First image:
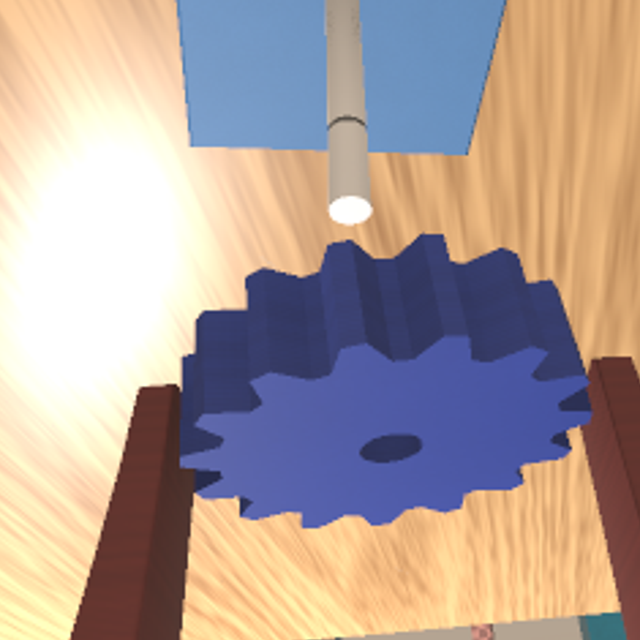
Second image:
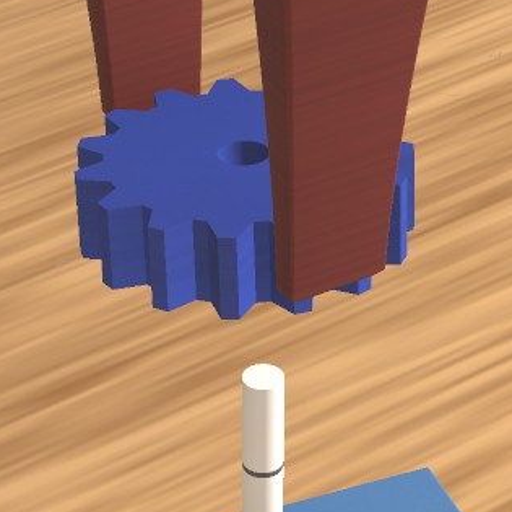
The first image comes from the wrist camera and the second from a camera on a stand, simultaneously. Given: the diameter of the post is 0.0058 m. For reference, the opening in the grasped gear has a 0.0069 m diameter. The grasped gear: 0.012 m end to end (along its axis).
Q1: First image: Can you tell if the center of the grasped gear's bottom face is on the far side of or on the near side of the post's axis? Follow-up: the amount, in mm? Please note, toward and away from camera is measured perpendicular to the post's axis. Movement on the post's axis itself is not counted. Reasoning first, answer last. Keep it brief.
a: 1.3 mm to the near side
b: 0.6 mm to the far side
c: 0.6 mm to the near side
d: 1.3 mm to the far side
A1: The first image: leading end at [376, 353], post at [350, 210]
The second image: leading end at [246, 231], post at [263, 376]
Let g be the gap along the axis, d the offset away from the first image's camera, and s the offset to the right in the first image
s ≈ 2.4 mm
In the first image it looks 16.7 mm out along the axis: 0.76 g + 0.65 d - 0.01 s = 16.7
In the second image it looks -2.3 mm across the axis (right is positive): 0.88 d - 0.48 s = -2.3
Solving: g = 23.1 mm, d = -1.3 mm
So: a
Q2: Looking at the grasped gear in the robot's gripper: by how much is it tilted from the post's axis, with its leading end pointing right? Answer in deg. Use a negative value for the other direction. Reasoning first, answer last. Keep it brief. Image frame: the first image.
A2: Leading end at [376, 353]
10 mm back along its center line: [389, 434]
If it were straight, that would be at [381, 434]
The difference has a component of 8.1 px right
At about 9.25 px/mm, that's 8.1 / 9.25 = 0.9 mm
Its rear end leans asin(0.9 / 10) = 5° that way, so its leading end points left
So: -5
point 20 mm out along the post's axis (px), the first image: [355, 337]
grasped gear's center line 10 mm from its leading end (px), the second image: [244, 164]
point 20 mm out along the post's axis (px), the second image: [263, 257]
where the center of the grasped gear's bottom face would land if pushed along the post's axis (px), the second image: [246, 370]
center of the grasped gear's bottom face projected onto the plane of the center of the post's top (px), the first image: [367, 203]
